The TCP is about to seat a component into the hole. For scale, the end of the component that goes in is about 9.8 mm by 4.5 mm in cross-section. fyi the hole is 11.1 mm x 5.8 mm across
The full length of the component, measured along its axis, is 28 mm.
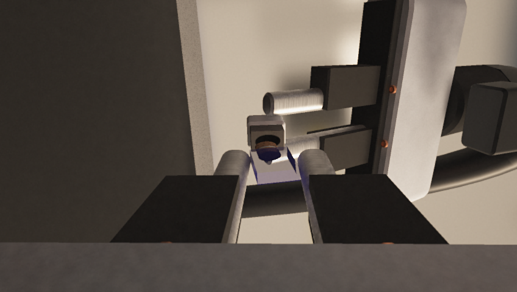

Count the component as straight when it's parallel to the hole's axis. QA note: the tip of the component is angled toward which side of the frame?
Left

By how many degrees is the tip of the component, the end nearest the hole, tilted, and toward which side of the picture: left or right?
6° to the left

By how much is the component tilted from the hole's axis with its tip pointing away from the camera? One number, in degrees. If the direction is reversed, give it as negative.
-5

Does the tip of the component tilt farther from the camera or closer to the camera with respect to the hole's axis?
closer

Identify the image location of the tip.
(265, 145)

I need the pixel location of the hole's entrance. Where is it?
(267, 141)

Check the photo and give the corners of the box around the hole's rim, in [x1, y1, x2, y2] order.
[255, 135, 279, 147]

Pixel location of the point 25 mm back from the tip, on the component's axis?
(277, 172)

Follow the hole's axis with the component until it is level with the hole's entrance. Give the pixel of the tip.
(264, 142)
